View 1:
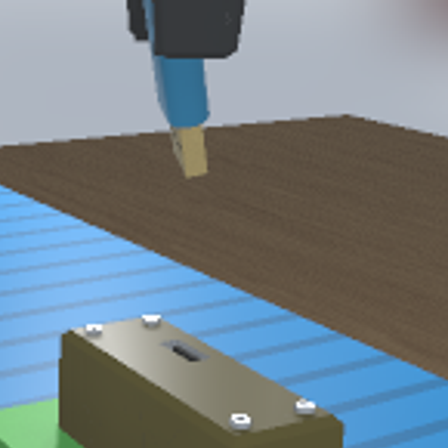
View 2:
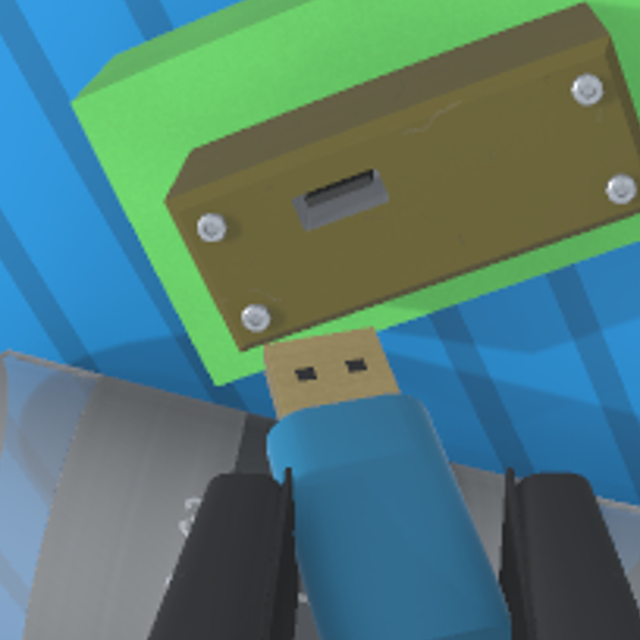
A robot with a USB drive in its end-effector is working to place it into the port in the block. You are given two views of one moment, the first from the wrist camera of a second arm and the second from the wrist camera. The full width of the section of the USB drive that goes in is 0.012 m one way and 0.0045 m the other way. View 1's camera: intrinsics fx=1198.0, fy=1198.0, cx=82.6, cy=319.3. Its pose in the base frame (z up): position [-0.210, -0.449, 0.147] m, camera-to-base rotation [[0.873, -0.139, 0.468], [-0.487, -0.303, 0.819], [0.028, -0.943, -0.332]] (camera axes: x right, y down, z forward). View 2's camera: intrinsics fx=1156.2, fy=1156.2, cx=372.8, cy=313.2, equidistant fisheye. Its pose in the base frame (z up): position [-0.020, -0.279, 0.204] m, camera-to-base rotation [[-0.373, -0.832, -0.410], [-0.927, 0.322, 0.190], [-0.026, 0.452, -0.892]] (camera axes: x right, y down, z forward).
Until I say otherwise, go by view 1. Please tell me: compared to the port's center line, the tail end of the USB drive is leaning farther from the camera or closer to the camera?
closer

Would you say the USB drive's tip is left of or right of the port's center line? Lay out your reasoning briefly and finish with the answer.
Tip at (190,162), port at (184,350)
Gap along the axis ≈ 41.1 mm
Pushed straight in, it lands at (179,350)
Its miss has a component of 5.0 px left
Scale that way ≈ 4.65 px/mm
Offset = 5.0 / 4.65 = 1.1 mm
Final answer: left

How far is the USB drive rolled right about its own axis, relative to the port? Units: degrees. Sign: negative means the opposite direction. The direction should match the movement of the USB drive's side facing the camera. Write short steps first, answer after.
Across its tip, its midline runs from (179,164) to (201,159)
Matched to the port, that would run from (181,166) to (199,157)
So it's rolled about 21° left
Final answer: -21

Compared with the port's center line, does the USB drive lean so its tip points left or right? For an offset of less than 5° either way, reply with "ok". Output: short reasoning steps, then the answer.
Tip at (190,162)
20 mm back along its center line: (178,73)
If it were straight, that would be at (196,62)
The difference has a component of 16.6 px left
At about 5.1 px/mm, that's 16.6 / 5.1 = 3.3 mm
Its tail end leans asin(3.3 / 20) = 9° that way, so its tip points right
Final answer: right
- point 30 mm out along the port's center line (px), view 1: (192,215)
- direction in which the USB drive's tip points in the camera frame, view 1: [0.17, 0.78, 0.60]
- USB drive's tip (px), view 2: (319,349)
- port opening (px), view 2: (340,199)
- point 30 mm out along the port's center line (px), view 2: (326,294)
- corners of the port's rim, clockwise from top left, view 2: (290,199), (376,167), (390,200), (305,231)
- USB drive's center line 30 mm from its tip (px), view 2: (395,570)
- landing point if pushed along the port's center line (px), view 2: (339,207)
